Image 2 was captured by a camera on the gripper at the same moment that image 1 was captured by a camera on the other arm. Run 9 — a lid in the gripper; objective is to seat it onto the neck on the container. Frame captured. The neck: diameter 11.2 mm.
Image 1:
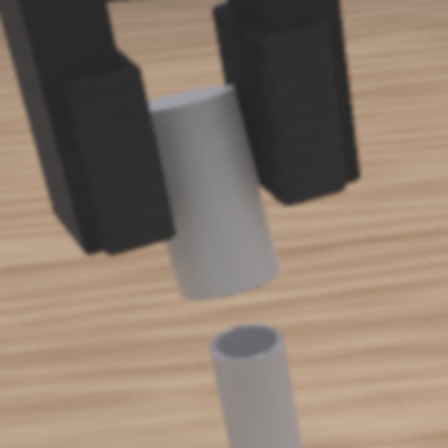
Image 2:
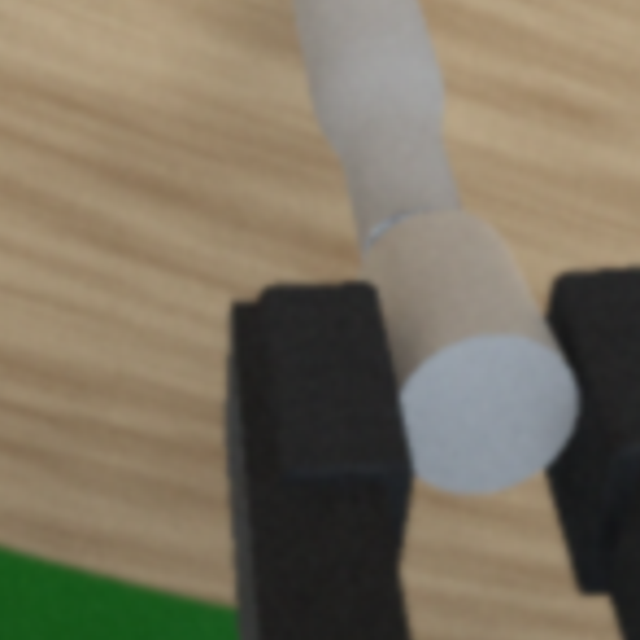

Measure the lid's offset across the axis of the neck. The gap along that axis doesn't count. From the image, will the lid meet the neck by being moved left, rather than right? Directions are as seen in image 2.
Yes
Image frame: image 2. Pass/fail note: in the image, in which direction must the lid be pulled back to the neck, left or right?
Left
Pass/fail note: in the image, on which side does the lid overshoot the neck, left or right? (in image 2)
Right
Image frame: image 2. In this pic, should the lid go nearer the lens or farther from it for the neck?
Farther
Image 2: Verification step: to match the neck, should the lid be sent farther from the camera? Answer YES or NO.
YES
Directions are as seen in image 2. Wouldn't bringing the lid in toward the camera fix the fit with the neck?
No
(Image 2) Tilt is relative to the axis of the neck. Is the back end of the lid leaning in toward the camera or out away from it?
toward
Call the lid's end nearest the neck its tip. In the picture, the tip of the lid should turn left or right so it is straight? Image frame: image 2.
right
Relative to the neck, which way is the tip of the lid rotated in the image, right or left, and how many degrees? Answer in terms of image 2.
Left, 2.9 degrees
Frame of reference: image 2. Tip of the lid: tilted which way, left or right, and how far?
2.9° to the left
